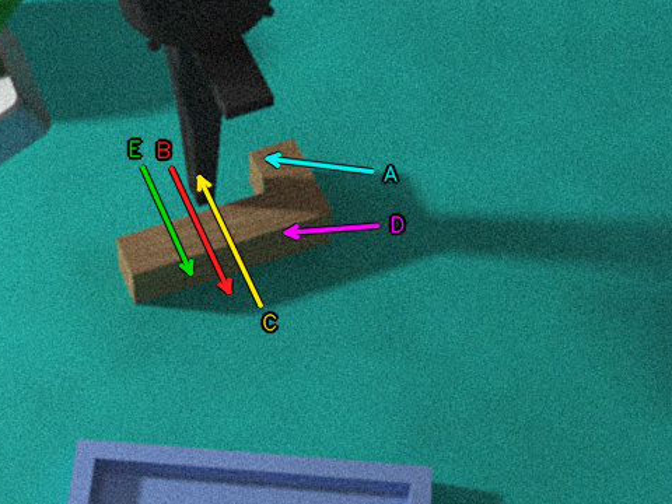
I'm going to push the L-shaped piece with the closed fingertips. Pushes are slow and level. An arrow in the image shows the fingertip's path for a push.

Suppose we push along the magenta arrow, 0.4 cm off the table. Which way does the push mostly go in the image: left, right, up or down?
left

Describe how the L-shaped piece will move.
It slides along with almost no turn.
